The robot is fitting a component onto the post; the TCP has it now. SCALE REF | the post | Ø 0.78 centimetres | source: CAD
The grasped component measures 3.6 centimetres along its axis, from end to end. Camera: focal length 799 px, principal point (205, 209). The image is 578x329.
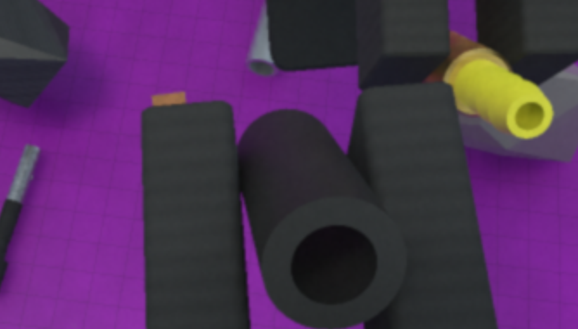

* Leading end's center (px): (285, 157)
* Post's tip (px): (529, 116)
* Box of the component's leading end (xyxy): [235, 108, 335, 204]
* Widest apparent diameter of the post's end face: 48 px
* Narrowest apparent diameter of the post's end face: 42 px
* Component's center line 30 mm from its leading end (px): (323, 241)
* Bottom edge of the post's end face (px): (526, 138)
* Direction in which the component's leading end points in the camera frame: [-0.04, -0.34, 0.94]
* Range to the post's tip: 11.7 cm
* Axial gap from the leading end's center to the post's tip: 0.9 mm
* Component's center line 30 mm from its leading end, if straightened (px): (310, 242)
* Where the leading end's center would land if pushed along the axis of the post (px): (284, 155)
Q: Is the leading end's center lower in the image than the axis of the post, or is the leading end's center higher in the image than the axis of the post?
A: Lower
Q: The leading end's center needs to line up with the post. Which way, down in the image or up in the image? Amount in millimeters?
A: Up, 5.6 mm
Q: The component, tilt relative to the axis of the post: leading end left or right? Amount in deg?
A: Left, 2°
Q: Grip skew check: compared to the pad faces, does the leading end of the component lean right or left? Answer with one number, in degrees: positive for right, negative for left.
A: -4
